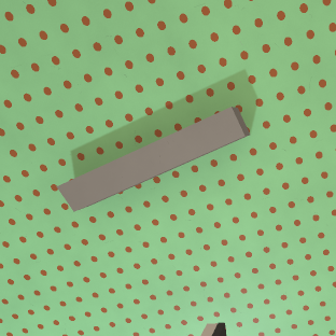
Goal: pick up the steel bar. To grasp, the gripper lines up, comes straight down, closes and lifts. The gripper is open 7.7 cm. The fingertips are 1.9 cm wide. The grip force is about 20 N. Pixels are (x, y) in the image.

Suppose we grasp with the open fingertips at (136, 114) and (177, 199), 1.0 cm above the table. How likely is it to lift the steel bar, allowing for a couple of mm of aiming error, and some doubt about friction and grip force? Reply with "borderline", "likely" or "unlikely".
likely
